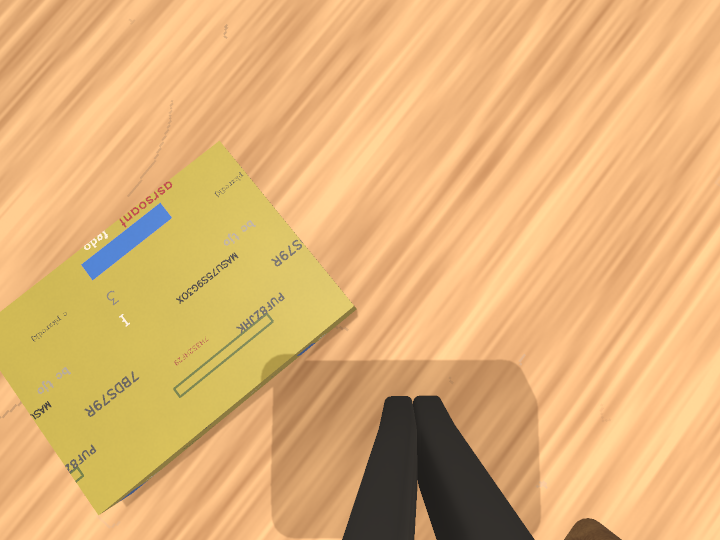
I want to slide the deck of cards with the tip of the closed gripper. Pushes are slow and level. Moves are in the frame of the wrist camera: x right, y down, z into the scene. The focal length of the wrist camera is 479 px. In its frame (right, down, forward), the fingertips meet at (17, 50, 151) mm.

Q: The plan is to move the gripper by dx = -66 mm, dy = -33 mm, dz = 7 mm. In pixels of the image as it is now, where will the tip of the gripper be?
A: (208, 322)

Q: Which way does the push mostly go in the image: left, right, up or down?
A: left

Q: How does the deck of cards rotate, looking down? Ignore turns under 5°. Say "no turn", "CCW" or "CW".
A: CCW
